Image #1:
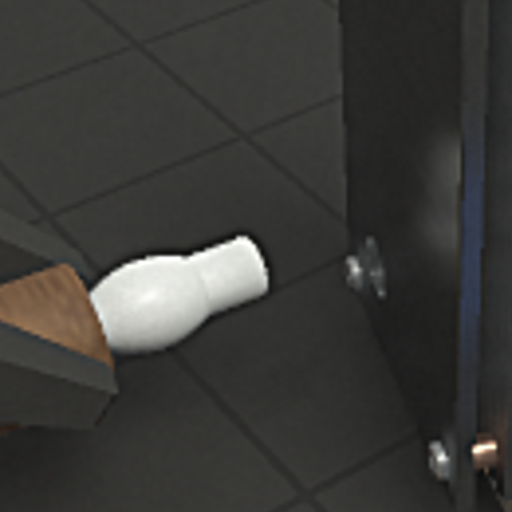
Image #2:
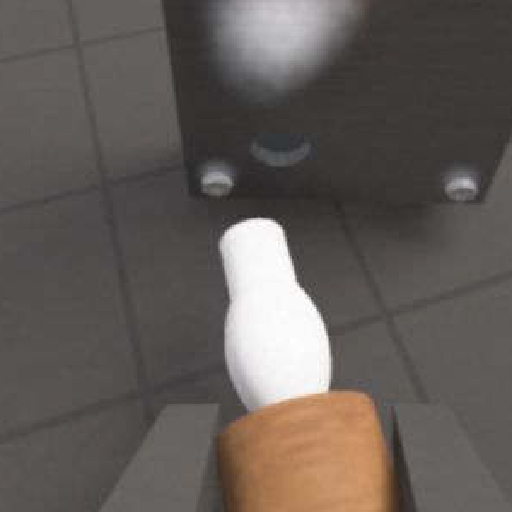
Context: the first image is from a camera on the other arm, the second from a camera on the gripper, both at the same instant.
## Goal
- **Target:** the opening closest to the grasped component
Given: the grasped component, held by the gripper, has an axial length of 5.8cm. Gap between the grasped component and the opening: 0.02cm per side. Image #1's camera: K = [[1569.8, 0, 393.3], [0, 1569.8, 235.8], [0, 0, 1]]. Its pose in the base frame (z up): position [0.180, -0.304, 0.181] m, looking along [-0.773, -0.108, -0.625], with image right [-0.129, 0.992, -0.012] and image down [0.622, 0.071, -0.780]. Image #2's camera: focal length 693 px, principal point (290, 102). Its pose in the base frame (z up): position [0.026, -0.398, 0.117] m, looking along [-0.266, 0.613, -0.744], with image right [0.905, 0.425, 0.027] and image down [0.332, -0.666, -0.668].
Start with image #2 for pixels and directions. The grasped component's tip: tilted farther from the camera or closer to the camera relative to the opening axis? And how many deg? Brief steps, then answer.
If it were straight, the grasped component would be seen about 59° from end-on
It's seen about 59° from end-on
Its tail end leans 59 - 59 = 0°
Answer: 0°
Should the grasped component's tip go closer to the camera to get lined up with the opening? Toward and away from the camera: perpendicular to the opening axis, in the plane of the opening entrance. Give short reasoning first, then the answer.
Image #2: tip at (251, 237), opening at (280, 148)
Image #1: tip at (253, 265), opening at (375, 266)
Let g be the gap along the axis, d the offset away from image #2's camera, and s the offset to the right in image #2
s ≈ -4.1 mm
In image #2 it looks 13.3 mm out along the axis: 0.79 g + 0.62 d + 0.01 s = 13.3
In image #1 it looks -3.9 mm across the axis (down is positive): 0.74 d + 0.67 s = -3.9
Solving: g = 18.1 mm, d = -1.6 mm
Answer: no
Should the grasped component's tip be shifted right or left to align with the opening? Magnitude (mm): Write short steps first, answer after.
Tip at (251, 237), opening at (280, 148)
Gap along the axis ≈ 18.2 mm
Pushed straight in, it lands at (256, 141)
Its miss has a component of 24.2 px left
Scale that way ≈ 5.97 px/mm
Offset = 24.2 / 5.97 = 4.1 mm
Answer: right, 4.1 mm
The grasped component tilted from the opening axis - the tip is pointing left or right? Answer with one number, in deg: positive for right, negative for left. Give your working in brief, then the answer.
Tip at (251, 237)
30 mm back along its center line: (299, 447)
If it were straight, that would be at (239, 455)
The difference has a component of 60.1 px right
At about 8.3 px/mm, that's 60.1 / 8.3 = 7.2 mm
Its tail end leans asin(7.2 / 30) = 14° that way, so its tip points left
Answer: -14
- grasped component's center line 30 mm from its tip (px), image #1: (70, 334)
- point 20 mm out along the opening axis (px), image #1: (249, 292)
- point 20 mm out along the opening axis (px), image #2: (277, 254)
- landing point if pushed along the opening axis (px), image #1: (367, 242)
